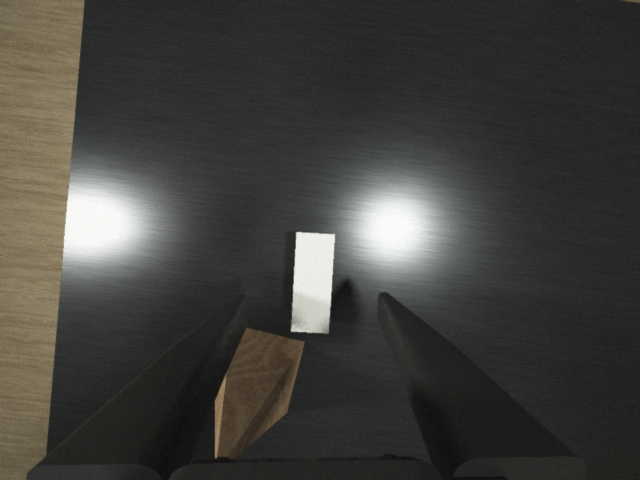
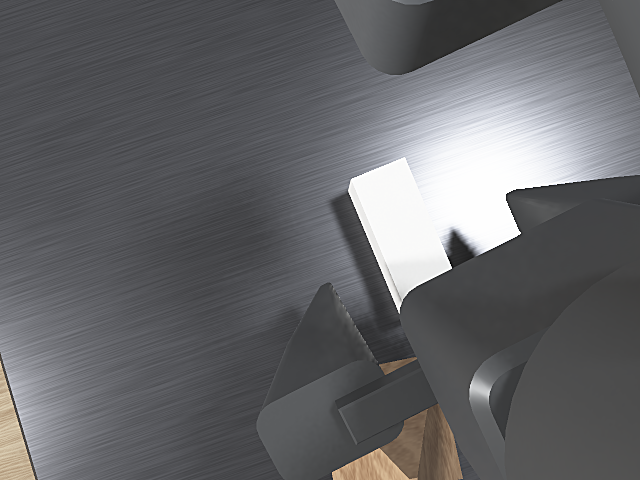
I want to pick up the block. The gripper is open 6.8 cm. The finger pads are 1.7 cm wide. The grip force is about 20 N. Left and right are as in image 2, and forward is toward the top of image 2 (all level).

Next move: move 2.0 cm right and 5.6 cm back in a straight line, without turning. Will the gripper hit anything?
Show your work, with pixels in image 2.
Path of the gripper's tip: [426, 257] to [486, 418]
Height above the table: 4.5 cm to 4.5 cm
After 3.4 cm, a finger hits the pyramid at [371, 440].
Answer: Yes.
